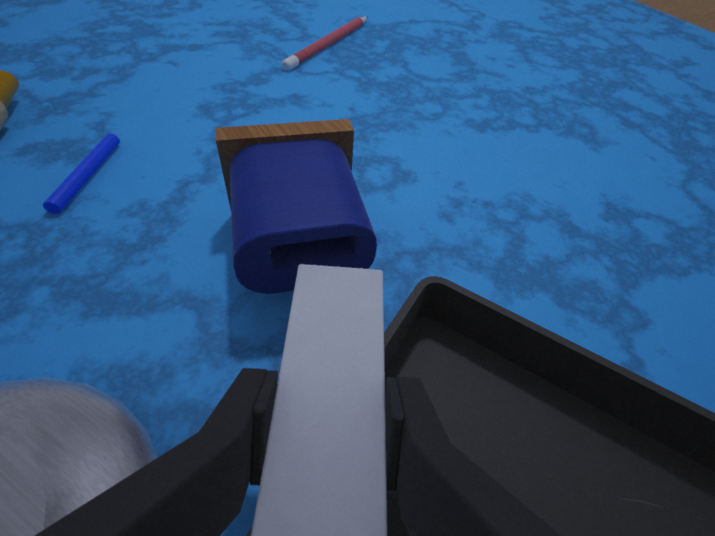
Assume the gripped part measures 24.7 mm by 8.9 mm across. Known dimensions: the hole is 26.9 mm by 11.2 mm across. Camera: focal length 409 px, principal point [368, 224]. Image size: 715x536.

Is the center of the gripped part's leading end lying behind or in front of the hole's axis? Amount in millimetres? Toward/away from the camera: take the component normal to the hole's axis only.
behind, 2.5 mm

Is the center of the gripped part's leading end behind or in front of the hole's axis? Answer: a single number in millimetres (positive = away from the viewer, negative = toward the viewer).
2.5

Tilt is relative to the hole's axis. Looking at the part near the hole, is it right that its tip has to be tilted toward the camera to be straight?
Yes

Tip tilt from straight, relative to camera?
2° away from the camera.

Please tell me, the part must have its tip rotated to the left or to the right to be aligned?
To the left.

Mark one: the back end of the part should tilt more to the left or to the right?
right

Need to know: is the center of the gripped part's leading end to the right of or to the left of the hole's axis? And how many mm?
right, 5.5 mm

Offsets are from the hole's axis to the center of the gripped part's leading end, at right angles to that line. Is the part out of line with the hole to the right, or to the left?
right

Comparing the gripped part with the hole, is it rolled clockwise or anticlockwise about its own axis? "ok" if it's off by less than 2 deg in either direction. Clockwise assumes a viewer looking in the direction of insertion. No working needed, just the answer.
ok
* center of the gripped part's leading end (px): [340, 275]
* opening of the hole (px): [315, 252]
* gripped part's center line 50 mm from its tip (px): [325, 462]
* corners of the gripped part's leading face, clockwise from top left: [298, 263], [383, 269], [379, 287], [299, 281]
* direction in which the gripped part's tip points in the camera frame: [0.01, -0.70, 0.72]
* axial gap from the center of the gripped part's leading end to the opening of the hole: 8.9 mm
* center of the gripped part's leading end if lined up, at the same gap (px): [320, 275]
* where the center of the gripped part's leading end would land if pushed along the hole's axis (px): [334, 253]
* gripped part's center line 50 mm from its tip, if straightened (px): [388, 455]
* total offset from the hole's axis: 6.1 mm
